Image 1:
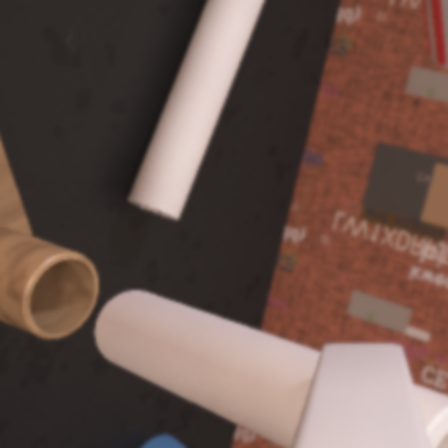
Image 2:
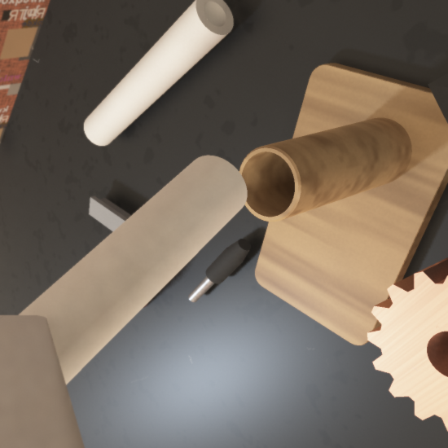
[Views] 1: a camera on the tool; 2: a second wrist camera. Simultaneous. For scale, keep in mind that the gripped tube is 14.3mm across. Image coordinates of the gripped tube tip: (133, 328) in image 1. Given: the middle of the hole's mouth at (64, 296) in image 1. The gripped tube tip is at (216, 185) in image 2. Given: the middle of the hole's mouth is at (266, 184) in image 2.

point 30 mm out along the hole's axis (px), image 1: (189, 346)
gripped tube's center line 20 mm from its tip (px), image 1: (192, 353)
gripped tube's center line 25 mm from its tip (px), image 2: (145, 252)
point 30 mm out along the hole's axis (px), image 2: (166, 214)
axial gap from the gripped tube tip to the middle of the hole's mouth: 15.2 mm
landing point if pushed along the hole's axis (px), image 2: (265, 171)
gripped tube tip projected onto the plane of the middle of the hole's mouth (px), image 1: (72, 304)

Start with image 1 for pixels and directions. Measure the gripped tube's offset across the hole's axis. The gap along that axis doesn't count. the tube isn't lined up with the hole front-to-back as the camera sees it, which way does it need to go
forward, toward the camera

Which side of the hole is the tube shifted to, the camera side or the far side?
The far side, 2.8 mm.

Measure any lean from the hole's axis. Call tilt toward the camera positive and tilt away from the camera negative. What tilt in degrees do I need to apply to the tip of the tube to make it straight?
+21°

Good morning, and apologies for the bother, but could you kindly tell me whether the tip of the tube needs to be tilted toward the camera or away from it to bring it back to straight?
Toward

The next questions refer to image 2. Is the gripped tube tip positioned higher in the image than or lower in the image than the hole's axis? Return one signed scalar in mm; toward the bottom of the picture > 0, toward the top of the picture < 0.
-2.9
